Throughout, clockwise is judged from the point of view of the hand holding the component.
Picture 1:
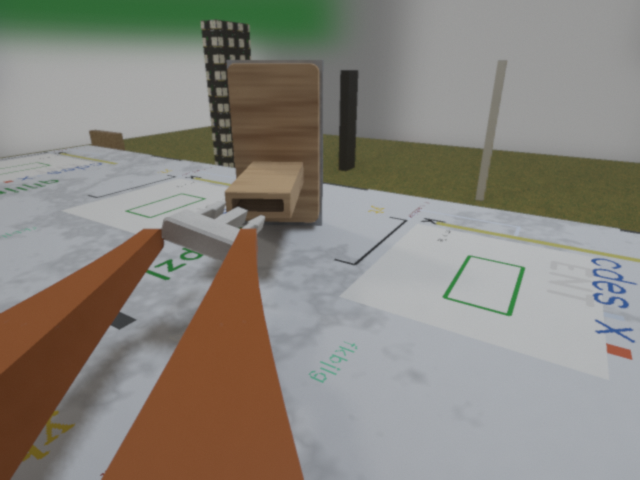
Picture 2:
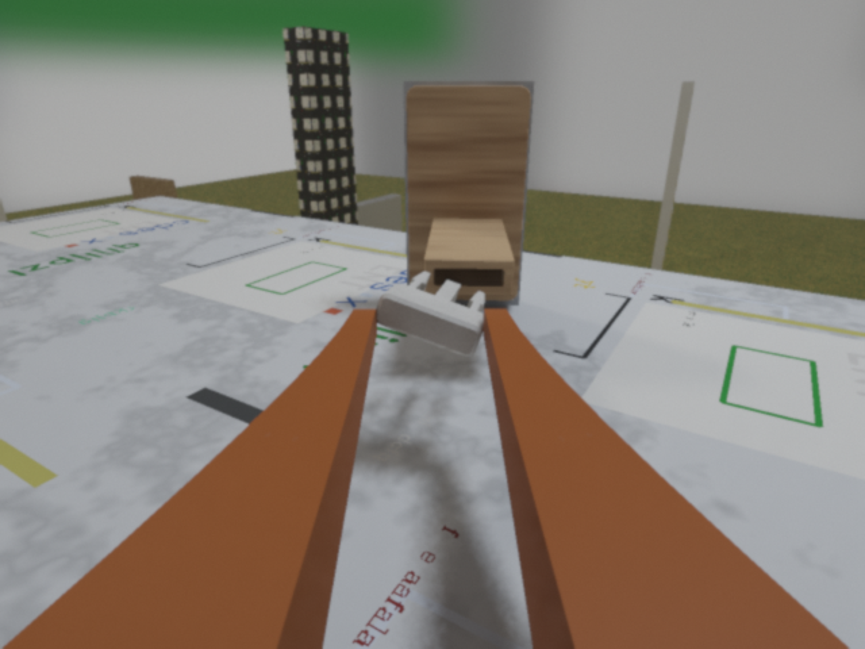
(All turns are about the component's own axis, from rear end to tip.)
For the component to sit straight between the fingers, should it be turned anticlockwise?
yes

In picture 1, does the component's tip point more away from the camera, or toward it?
away
